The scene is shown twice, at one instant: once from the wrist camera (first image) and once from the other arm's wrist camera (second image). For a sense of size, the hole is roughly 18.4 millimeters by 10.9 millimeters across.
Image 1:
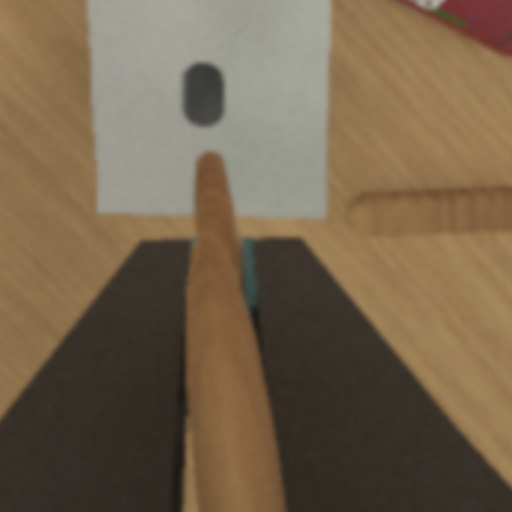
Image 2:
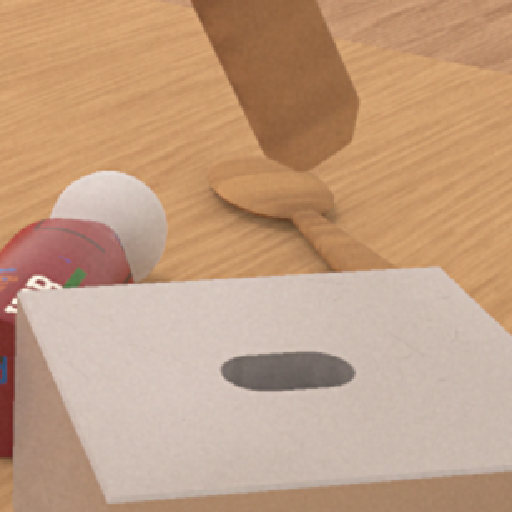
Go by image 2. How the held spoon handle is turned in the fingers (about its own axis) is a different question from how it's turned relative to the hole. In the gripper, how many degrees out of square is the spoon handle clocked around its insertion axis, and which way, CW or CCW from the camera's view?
9° CCW

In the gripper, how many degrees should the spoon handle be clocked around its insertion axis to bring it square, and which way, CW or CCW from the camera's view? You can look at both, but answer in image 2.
9° CW

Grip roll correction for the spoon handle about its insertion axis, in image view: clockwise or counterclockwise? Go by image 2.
clockwise

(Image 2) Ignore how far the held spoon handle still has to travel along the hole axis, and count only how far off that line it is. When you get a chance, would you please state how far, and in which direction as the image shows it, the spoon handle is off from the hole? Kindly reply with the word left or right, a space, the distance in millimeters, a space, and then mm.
right 1 mm

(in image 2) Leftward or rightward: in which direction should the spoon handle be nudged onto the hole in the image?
Leftward

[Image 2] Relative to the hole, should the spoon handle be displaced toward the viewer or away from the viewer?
Toward the viewer

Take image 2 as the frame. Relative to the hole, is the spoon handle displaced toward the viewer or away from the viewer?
Away from the viewer

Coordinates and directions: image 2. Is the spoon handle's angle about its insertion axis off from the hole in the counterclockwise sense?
Yes.

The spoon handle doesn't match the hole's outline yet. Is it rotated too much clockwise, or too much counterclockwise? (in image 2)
It's rotated too much counterclockwise.

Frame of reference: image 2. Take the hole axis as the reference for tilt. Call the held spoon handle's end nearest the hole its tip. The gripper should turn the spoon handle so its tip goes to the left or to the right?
So the tip goes to the left.

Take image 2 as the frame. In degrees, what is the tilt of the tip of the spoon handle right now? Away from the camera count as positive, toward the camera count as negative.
+7°

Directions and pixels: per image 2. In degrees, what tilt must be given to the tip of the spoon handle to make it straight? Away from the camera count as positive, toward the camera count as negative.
-7°

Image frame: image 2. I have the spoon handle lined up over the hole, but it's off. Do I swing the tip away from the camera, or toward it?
Toward the camera.
